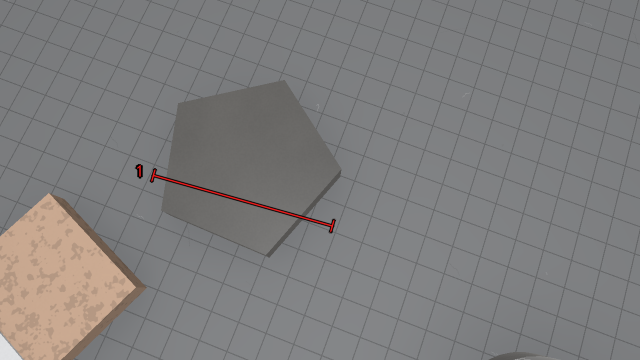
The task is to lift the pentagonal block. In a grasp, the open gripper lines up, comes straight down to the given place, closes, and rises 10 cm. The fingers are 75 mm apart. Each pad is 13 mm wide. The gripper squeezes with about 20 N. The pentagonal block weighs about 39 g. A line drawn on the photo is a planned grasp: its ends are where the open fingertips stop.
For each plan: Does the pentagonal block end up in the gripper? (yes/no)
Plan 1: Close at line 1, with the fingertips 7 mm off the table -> yes
